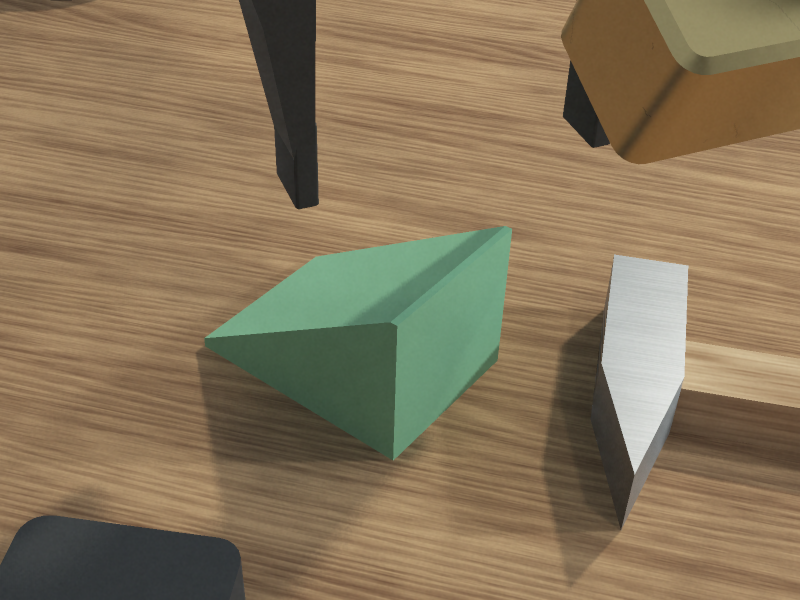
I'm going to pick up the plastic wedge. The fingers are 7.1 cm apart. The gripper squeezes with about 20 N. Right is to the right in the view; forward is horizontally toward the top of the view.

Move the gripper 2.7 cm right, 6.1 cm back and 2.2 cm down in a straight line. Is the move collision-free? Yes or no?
Yes
